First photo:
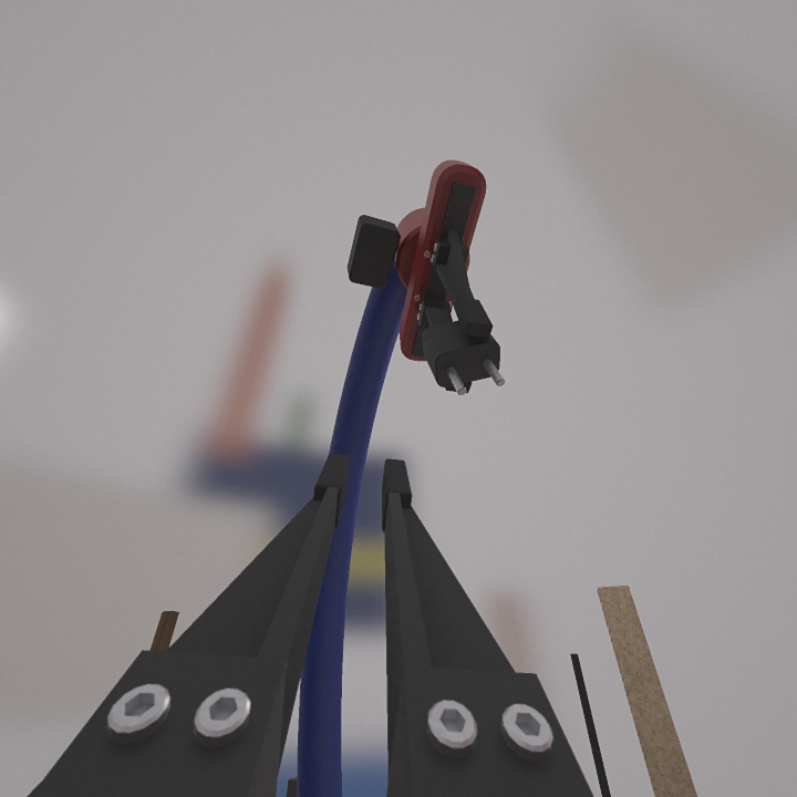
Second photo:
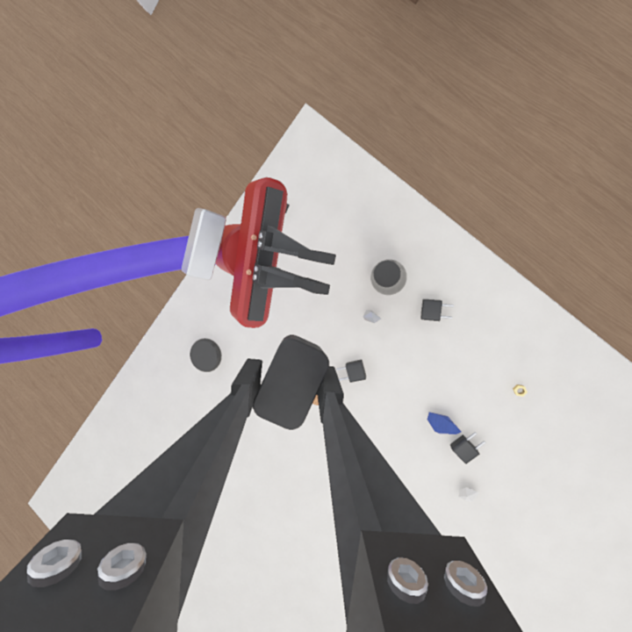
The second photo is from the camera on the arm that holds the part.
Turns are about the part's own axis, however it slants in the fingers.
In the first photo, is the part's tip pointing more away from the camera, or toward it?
toward
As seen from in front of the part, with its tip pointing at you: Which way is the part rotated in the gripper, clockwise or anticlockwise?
anticlockwise
